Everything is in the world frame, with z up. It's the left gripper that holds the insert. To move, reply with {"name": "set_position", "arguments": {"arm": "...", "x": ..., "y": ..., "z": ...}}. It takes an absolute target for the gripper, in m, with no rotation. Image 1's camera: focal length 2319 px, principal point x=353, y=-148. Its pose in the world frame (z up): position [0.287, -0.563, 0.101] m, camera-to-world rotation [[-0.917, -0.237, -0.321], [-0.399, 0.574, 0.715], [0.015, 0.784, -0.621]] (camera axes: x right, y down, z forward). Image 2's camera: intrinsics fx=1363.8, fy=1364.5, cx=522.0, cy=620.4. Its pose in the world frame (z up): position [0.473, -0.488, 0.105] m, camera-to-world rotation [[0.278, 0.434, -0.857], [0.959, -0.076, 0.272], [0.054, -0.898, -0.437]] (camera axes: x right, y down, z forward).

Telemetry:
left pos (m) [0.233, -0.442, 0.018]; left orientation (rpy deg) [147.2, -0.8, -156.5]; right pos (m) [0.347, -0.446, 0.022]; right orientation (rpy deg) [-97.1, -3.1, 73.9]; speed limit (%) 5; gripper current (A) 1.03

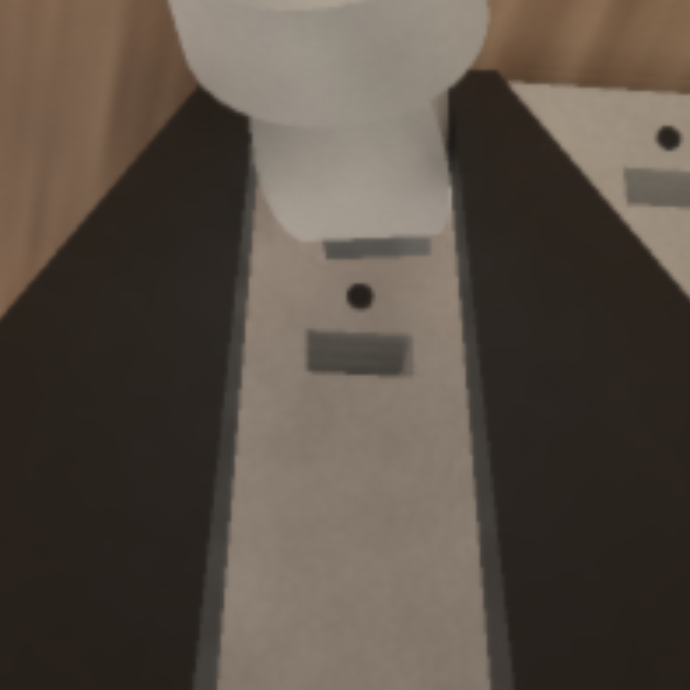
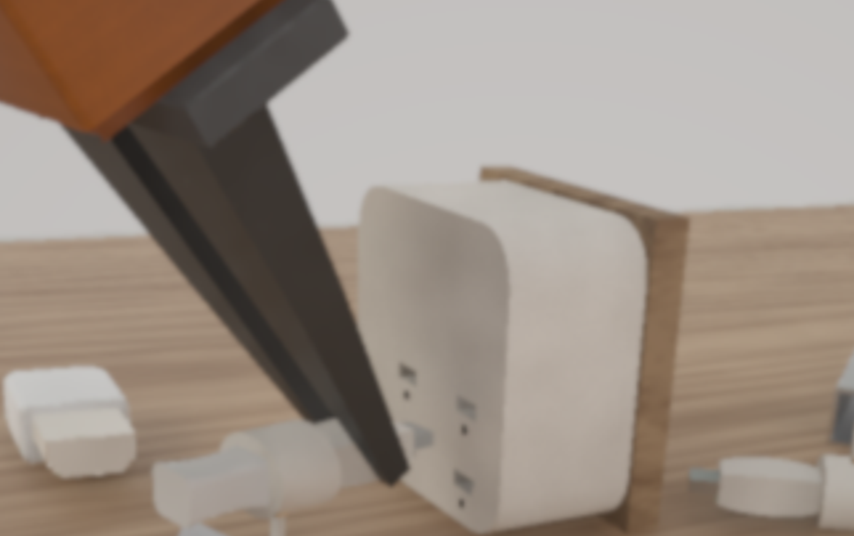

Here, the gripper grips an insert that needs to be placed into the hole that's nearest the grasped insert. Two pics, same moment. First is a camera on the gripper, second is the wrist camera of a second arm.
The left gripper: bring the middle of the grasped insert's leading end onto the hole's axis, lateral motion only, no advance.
{"name": "set_position", "arguments": {"arm": "left", "x": 0.233, "y": -0.442, "z": 0.022}}
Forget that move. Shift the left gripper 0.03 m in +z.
{"name": "set_position", "arguments": {"arm": "left", "x": 0.233, "y": -0.442, "z": 0.048}}
